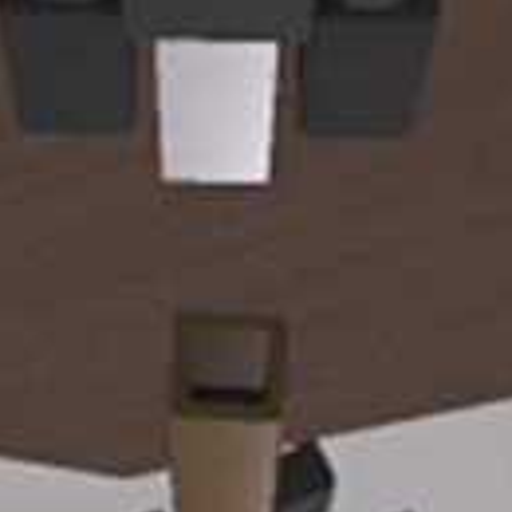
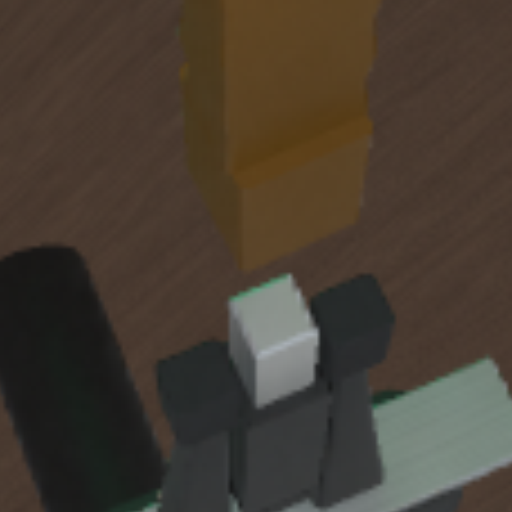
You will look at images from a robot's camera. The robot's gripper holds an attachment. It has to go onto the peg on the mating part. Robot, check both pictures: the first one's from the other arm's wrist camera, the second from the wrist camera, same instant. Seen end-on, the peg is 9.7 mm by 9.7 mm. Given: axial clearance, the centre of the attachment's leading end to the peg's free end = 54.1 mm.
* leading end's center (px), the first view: (227, 365)
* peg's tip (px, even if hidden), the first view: (215, 138)
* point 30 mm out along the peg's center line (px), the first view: (213, 269)
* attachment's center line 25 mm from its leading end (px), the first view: (225, 429)
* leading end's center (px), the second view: (272, 192)
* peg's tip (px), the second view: (273, 314)
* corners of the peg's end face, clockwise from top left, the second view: (234, 300), (288, 278), (312, 329), (258, 352)
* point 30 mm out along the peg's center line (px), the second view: (276, 241)
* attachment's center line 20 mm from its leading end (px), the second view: (275, 119)
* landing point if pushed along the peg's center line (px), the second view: (267, 335)
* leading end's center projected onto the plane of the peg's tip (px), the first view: (235, 161)
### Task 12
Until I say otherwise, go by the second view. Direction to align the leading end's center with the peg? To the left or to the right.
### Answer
right
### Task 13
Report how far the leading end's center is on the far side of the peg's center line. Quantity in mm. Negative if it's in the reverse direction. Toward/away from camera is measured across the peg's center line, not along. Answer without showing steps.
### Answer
-3.0
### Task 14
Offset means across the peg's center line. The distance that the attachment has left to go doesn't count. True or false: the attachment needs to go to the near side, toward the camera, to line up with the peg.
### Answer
False
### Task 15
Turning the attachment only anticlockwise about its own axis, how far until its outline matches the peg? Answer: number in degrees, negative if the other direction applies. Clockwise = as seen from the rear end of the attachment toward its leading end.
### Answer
-2
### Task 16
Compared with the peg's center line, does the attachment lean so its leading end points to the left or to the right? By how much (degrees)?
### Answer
0°
